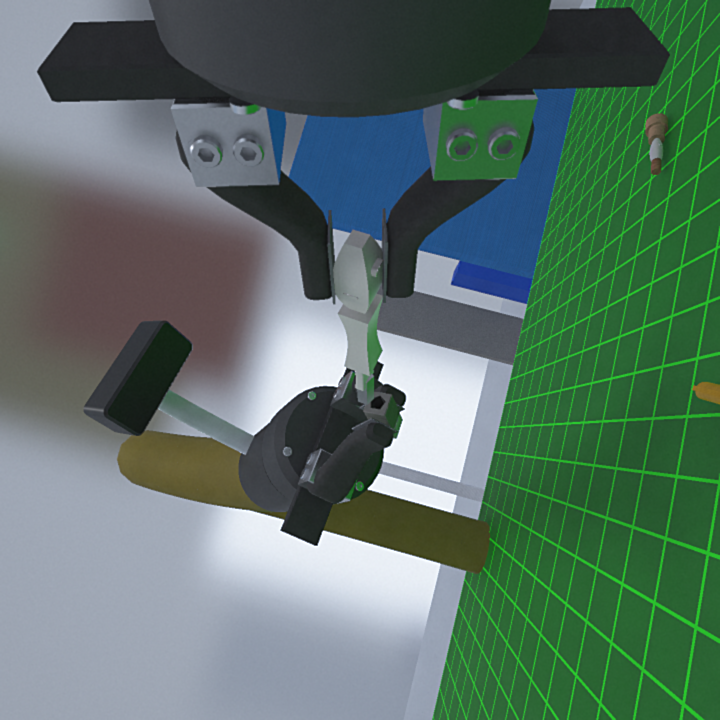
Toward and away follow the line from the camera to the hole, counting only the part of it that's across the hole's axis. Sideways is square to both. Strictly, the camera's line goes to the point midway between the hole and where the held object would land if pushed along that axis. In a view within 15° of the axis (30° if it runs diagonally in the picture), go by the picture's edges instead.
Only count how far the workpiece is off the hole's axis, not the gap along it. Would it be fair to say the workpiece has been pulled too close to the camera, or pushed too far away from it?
pulled
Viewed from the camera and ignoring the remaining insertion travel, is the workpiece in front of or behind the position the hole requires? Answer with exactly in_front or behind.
in_front
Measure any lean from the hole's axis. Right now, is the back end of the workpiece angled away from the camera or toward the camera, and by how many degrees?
Toward the camera, 9 degrees
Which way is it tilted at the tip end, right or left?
left
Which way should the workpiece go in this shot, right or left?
It should go right.
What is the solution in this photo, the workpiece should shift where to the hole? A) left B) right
B
